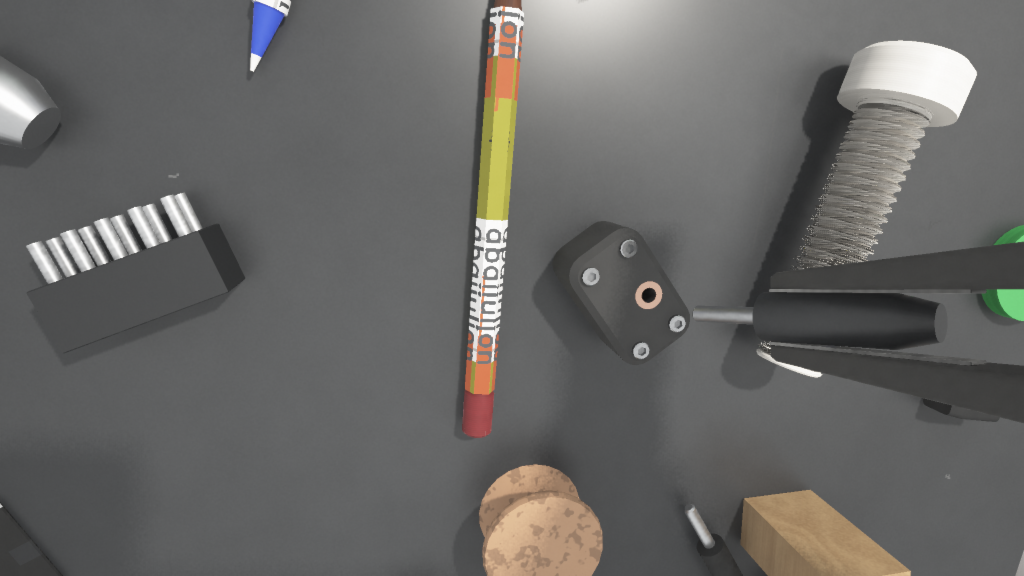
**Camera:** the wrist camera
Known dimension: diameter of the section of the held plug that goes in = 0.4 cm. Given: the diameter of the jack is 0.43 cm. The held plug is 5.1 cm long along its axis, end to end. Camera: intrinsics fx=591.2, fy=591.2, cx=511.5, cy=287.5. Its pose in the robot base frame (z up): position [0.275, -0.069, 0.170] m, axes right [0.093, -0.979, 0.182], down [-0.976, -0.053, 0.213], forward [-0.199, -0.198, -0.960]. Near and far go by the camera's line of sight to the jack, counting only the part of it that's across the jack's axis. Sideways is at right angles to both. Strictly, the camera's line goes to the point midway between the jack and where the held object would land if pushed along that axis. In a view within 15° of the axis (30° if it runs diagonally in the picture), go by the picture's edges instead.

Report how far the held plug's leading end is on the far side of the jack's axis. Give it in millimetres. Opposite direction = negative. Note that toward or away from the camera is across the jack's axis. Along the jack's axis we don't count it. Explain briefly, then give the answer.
Tip at (695, 313), jack at (648, 295)
Gap along the axis ≈ 18.7 mm
Pushed straight in, it lands at (663, 296)
Its miss has a component of 13.1 px away from the camera
Scale that way ≈ 3.27 px/mm
Offset = 13.1 / 3.27 = 4.0 mm
So: 4.0
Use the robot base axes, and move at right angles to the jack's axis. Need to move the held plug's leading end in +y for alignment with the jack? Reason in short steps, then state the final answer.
Move down in the image ≈ 1.6 mm, along [-0.92, 0.40, 0.00]
Move away from the camera ≈ -4.0 mm, along [-0.40, -0.92, 0.00]
y: 1.6 × 0.4 + -4.0 × -0.92 = 4.3 mm
So: Yes
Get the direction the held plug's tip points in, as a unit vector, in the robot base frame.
[-0.21, 0.46, -0.86]
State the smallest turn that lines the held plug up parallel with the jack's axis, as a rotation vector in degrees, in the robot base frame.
[-27, -13, 0]
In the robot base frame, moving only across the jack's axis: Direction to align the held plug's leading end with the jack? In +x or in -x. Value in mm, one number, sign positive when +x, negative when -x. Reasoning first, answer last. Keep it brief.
Move down in the image ≈ 1.6 mm, along [-0.92, 0.40, 0.00]
Move away from the camera ≈ -4.0 mm, along [-0.40, -0.92, 0.00]
x: 1.6 × -0.92 + -4.0 × -0.4 = 0.1 mm
So: 0.1
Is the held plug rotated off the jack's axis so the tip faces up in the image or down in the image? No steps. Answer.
Down
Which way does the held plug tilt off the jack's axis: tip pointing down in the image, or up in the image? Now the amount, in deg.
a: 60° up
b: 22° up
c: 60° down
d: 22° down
d
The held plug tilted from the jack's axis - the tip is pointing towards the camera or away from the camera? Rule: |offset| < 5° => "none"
Towards
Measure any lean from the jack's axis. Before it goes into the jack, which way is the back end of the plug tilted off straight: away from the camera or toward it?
The back end is tilted 21° away from the camera.
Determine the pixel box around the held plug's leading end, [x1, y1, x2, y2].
[692, 307, 698, 319]
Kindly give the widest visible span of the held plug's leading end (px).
11
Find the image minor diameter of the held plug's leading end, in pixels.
7
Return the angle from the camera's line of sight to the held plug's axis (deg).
56
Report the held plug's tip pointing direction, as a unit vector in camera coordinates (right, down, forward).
[-0.62, 0.00, 0.78]
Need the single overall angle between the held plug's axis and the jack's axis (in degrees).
30
